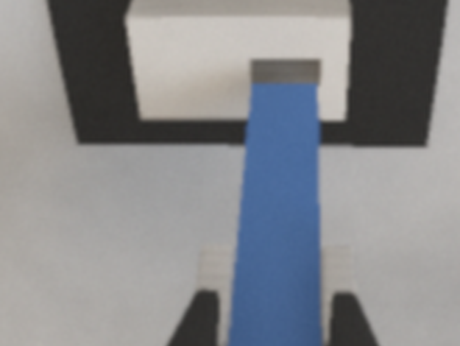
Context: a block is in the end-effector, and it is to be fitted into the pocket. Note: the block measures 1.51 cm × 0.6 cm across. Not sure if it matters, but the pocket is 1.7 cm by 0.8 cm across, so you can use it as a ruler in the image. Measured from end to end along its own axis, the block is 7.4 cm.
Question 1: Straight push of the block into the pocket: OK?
Yes. It's lined up and straight, so push it straight in.
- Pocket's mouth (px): [285, 72]
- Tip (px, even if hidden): [284, 92]
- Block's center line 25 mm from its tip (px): [282, 166]
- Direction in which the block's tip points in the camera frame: [0.01, -0.69, 0.72]
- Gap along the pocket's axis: 9 mm
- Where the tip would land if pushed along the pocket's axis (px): [285, 70]
